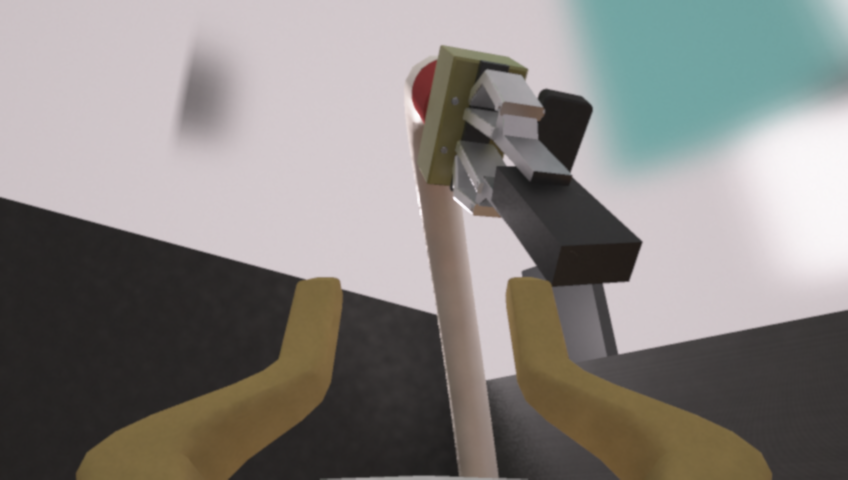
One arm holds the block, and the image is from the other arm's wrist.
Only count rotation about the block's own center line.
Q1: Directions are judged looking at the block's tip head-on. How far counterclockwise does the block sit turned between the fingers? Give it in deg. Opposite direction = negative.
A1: 7

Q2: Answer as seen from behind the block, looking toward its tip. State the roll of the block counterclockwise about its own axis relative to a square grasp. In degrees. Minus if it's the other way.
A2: -7

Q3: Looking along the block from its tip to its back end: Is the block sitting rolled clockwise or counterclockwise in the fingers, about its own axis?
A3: counterclockwise

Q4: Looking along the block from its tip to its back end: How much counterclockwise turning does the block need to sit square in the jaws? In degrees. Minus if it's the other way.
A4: -7
